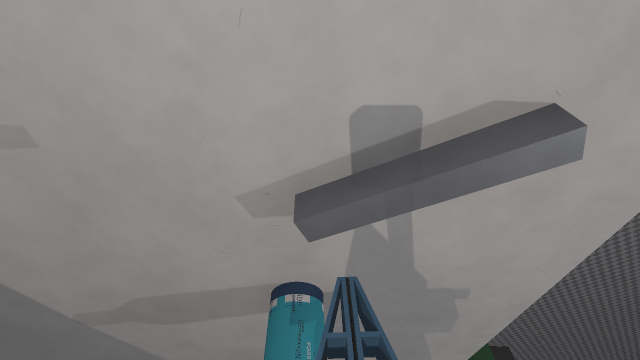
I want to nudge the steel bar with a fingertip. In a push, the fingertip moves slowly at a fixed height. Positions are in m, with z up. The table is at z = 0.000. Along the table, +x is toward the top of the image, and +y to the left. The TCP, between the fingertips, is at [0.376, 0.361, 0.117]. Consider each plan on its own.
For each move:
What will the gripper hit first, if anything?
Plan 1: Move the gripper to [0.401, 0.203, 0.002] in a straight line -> The steel bar
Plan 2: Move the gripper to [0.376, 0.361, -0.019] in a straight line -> The table
